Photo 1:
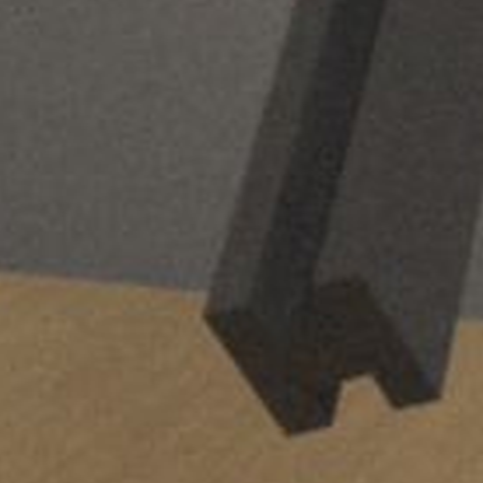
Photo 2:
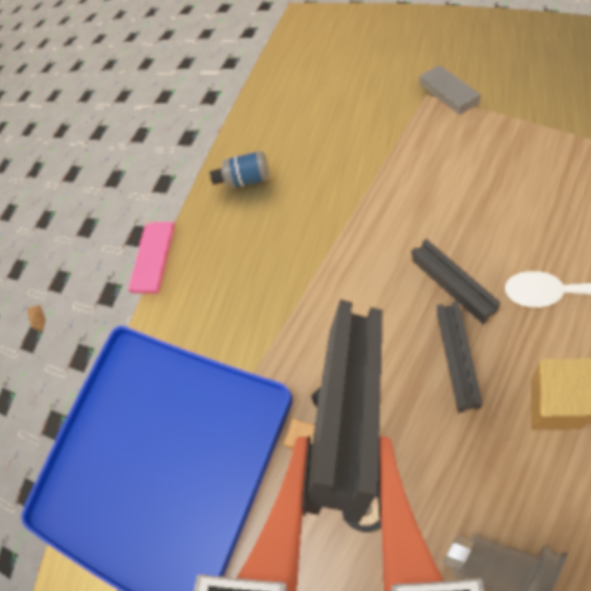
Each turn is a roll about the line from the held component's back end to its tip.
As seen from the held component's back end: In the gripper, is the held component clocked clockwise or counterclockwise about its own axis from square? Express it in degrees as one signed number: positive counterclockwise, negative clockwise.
-16
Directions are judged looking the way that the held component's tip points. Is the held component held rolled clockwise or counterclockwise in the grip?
clockwise
